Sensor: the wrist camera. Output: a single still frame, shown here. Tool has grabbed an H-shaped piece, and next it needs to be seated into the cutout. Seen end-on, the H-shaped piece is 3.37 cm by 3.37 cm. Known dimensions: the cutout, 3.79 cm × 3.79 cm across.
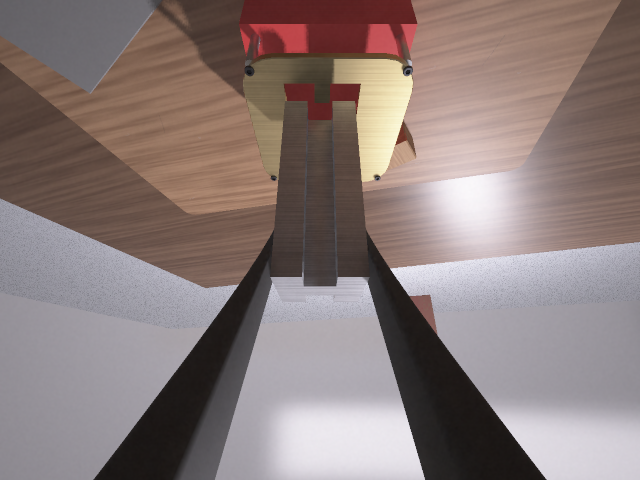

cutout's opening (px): [322, 116]
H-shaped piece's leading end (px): [319, 129]
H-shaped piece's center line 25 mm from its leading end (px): [319, 165]
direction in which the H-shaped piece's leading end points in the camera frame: [0.00, -0.89, 0.45]
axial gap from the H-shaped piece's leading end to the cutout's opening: 9.8 mm
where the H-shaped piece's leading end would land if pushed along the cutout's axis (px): [319, 116]
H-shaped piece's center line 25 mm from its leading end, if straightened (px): [319, 165]
